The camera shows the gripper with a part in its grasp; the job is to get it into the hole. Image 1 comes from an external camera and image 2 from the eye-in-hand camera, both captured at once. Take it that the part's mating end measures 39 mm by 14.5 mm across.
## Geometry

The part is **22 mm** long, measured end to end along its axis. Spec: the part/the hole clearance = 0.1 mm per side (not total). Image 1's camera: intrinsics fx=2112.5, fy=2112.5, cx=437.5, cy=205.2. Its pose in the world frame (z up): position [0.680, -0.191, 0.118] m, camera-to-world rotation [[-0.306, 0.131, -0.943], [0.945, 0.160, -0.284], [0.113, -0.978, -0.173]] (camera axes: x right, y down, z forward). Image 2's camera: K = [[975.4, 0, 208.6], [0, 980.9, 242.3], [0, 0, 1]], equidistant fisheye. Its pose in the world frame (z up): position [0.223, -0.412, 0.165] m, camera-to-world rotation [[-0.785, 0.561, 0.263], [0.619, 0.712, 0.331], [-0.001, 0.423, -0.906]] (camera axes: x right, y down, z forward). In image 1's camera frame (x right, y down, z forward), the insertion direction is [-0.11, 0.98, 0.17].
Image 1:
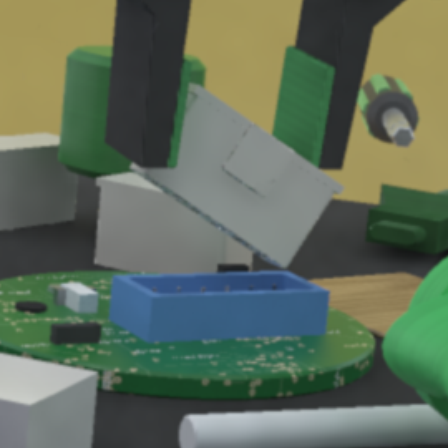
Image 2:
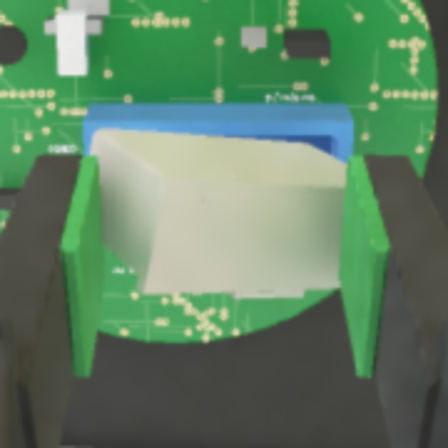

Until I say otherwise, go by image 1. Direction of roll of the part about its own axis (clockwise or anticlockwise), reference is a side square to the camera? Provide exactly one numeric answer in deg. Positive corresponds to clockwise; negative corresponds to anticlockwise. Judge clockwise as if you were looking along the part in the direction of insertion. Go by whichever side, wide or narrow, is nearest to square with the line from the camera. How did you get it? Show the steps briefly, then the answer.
Across its leading end, its midline runs from (135, 170) to (277, 266)
Square to the camera, that would run from (132, 170) to (281, 267)
So it's rolled about 16° anticlockwise
Final answer: -16
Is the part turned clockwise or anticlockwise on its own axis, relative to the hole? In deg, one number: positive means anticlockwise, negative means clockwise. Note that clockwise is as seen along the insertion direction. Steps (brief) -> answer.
Across its leading end, its midline runs from (135, 170) to (277, 266)
Matched to the hole, that would run from (143, 174) to (268, 261)
So it's rolled about 14° clockwise
Final answer: -14
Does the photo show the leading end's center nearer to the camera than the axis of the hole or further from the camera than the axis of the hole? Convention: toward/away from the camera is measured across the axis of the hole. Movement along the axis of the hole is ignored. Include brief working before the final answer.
Image 1: leading end at (207, 219), hole at (222, 283)
Image 2: leading end at (200, 181), hole at (218, 177)
Let g be the gap along the axis, d the offset away from image 1's camera, and s the offset to the right in image 1
s ≈ -4.6 mm
In image 1 it looks 13.8 mm out along the axis: 0.98 g + 0.22 d = 13.8
In image 2 it looks 0.6 mm out along the axis: 0.36 g - 0.8 d + 0.47 s = 0.6
Solving: g = 13.5 mm, d = 2.6 mm
Final answer: further
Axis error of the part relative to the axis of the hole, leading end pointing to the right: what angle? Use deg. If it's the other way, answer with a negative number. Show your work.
Leading end at (207, 219)
20 mm back along its center line: (257, 143)
If it were straight, that would be at (216, 129)
The difference has a component of 42.2 px to the right
At about 4.56 px/mm, that's 42.2 / 4.56 = 9.3 mm
Its back end leans asin(9.3 / 20) = 28° that way, so its leading end points to the left
Final answer: -28
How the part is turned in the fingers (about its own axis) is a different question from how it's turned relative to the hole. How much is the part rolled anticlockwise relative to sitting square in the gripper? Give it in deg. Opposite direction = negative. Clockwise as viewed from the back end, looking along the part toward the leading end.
-15
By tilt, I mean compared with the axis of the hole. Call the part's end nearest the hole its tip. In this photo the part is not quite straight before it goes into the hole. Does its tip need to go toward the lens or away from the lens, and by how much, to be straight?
Away from the lens, 15°
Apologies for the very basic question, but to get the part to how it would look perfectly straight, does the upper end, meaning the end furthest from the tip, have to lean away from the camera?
No
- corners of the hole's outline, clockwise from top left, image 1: (127, 277), (283, 273), (315, 289), (157, 293)
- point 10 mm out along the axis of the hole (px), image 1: (226, 239)
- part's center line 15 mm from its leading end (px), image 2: (255, 218)
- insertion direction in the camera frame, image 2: [0.00, -0.42, 0.91]
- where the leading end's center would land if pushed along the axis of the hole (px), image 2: (201, 151)
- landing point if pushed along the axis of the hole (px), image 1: (201, 278)
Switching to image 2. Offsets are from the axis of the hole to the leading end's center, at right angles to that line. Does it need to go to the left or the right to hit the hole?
right
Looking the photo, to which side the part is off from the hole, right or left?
Left
